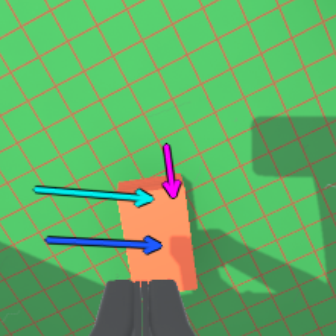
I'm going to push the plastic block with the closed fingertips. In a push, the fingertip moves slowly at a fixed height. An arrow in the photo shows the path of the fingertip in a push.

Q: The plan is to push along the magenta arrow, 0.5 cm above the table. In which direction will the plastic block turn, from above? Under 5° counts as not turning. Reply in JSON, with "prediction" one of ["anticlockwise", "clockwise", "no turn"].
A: {"prediction": "clockwise"}
